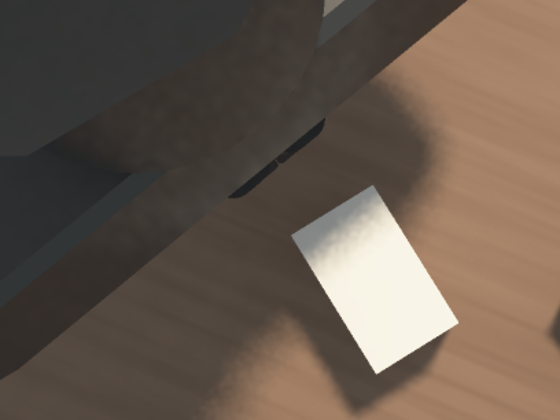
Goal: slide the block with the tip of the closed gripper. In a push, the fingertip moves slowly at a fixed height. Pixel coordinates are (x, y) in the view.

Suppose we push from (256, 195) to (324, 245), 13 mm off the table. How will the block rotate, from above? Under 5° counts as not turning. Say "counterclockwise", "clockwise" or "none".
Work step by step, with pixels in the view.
In the view, it goes mostly right.
The center of mass is at (377, 282).
The push's line passes through the center of mass.
Pushing right, through the center of mass, slides it with almost no turn.
Answer: none
